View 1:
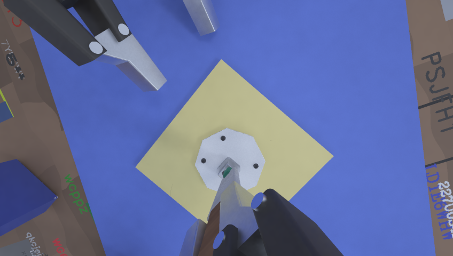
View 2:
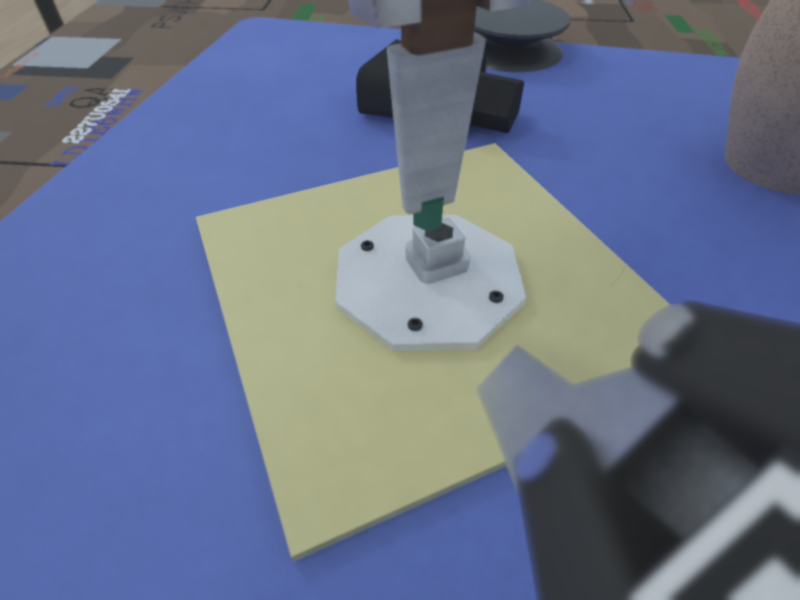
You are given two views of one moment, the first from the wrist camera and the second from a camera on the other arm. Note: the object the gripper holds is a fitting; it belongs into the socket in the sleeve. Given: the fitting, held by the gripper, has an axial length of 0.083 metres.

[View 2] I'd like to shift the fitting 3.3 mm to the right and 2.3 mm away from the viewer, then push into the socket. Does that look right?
Yes. It's already straight, so go ahead.

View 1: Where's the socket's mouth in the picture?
(227, 174)

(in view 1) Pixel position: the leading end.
(230, 172)

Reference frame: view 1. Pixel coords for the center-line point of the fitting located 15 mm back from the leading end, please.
(228, 180)

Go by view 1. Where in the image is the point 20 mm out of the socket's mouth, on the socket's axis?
(225, 185)

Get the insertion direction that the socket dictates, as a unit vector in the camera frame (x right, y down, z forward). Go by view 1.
[0.08, -0.13, 0.99]

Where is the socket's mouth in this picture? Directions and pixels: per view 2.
(438, 231)

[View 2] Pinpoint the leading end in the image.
(427, 221)

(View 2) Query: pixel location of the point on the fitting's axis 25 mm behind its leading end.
(432, 139)

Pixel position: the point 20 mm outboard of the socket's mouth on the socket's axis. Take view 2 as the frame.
(443, 171)

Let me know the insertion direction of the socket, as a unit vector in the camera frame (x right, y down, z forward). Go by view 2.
[0.00, 0.68, 0.73]

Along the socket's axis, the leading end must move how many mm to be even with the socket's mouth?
5.3 mm

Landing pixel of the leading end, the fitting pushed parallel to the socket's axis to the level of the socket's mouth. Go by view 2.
(427, 236)

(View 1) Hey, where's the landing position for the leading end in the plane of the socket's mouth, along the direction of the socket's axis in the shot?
(230, 169)

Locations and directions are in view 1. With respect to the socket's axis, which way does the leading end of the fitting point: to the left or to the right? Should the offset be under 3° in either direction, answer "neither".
neither

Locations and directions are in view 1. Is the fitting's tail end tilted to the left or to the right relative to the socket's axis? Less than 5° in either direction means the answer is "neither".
neither
